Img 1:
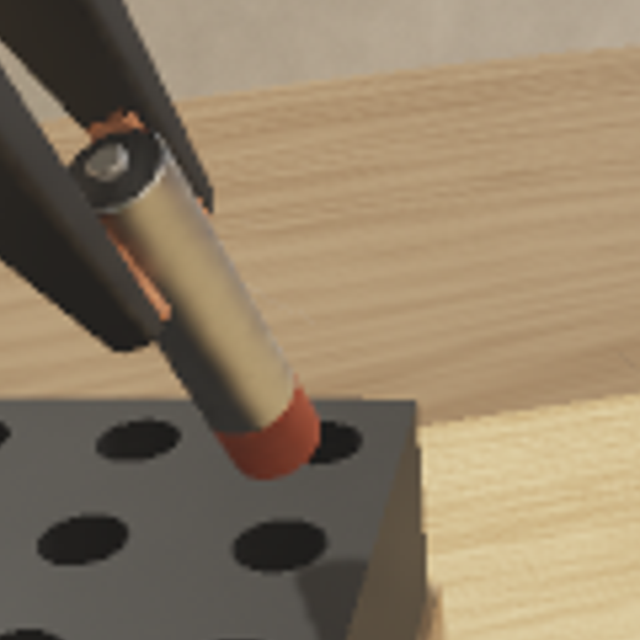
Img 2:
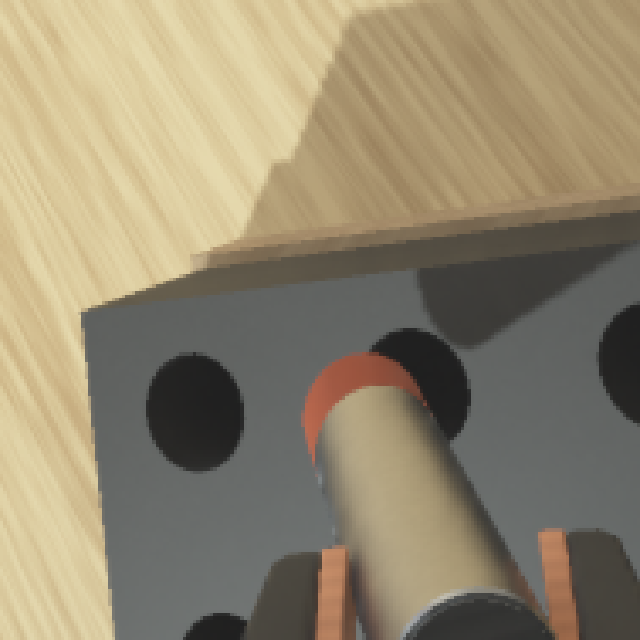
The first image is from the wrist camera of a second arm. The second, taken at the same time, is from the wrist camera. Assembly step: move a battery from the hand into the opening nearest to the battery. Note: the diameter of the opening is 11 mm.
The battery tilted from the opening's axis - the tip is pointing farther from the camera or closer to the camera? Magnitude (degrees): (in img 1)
24° farther
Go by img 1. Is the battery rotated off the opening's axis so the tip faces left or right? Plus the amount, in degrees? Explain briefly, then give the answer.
Tip at (276, 441)
30 mm back along its center line: (170, 266)
If it were straight, that would be at (246, 181)
The difference has a component of 82.9 px left
At about 10.29 px/mm, that's 82.9 / 10.29 = 8.1 mm
Its back end leans asin(8.1 / 30) = 16° that way, so its tip points right
=> 16° right
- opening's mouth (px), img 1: (279, 545)
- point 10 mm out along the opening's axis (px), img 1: (270, 468)
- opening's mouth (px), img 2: (414, 390)
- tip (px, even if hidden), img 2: (363, 415)
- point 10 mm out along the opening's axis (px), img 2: (380, 416)
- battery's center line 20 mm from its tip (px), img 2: (403, 511)
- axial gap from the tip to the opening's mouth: 13.3 mm
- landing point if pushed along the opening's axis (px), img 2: (409, 380)
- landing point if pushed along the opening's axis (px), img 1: (287, 544)
